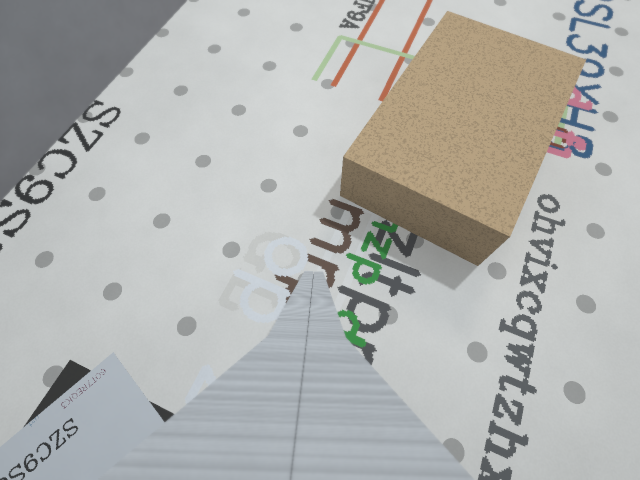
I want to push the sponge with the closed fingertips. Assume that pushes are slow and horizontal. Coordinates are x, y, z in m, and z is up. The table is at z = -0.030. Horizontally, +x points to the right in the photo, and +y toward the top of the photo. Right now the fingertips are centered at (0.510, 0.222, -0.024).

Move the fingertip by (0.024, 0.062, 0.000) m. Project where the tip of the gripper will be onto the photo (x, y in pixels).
(364, 156)

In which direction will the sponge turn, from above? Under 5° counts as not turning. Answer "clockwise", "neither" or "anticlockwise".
clockwise
